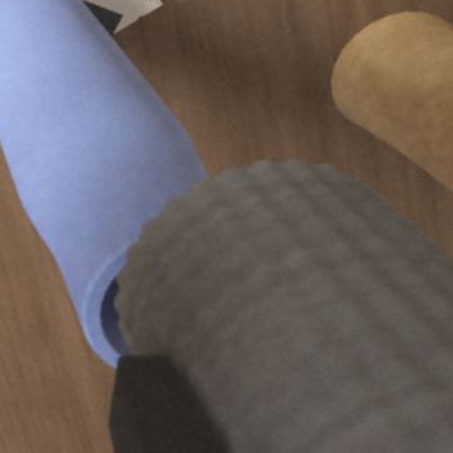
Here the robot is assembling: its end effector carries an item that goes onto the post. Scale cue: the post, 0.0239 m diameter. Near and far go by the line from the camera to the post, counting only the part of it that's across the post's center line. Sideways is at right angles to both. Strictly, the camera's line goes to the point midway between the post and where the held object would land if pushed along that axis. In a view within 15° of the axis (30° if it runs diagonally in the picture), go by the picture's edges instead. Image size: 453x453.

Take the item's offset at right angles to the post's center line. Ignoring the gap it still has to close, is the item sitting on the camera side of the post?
Yes
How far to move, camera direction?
9 mm away from the camera.
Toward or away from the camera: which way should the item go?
Away from the camera
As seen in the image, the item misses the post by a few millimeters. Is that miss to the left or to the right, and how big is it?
To the right, 9 mm
